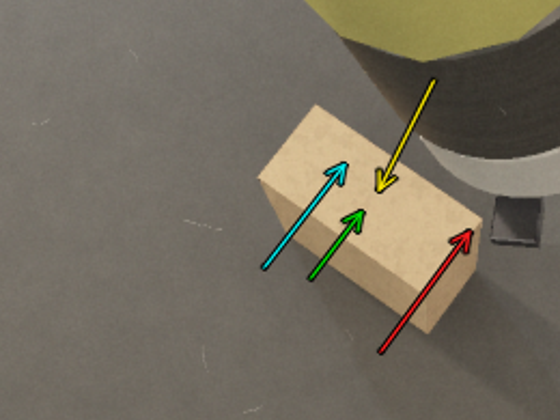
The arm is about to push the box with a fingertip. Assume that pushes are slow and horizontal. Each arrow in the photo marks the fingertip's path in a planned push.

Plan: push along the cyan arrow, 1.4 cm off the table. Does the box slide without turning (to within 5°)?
No

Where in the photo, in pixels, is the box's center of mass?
[375, 227]

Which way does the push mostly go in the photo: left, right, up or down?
up

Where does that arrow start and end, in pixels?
From [264, 267] to [344, 164]
